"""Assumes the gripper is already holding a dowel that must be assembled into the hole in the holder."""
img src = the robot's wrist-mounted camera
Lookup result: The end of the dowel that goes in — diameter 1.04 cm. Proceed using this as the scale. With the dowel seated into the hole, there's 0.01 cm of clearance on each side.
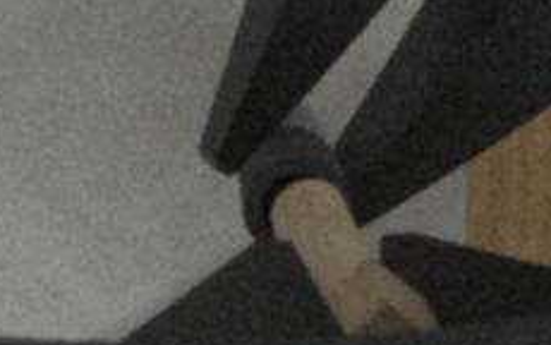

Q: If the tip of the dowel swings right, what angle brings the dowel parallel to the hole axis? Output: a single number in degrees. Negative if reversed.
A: 1

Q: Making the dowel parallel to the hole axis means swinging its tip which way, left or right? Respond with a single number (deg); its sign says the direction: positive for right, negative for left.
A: 1

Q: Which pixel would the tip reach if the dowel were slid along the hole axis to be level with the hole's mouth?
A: (307, 209)

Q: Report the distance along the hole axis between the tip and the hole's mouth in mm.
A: 0.2 mm

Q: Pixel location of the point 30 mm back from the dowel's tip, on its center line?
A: (341, 312)

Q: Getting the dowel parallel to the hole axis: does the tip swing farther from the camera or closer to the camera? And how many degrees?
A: 0°

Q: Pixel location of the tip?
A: (308, 210)

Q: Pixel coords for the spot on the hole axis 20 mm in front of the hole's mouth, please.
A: (313, 269)

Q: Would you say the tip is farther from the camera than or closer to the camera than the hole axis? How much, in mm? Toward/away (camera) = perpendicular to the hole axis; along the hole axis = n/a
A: farther, 0.8 mm

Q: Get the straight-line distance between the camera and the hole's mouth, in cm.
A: 12.6 cm

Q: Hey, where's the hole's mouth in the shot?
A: (297, 207)

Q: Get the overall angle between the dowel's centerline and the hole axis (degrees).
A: 1°
